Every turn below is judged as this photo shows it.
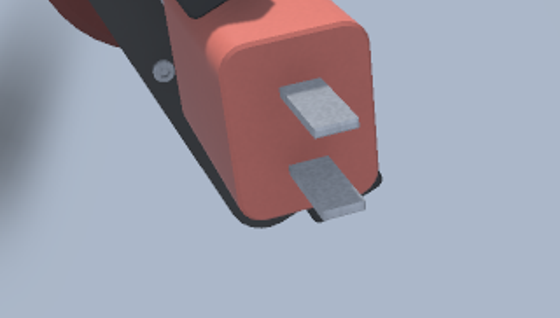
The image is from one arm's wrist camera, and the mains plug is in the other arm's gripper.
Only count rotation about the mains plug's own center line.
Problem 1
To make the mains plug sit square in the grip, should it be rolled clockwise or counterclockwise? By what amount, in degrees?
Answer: counterclockwise, 21 degrees
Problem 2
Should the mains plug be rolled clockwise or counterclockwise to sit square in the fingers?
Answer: counterclockwise
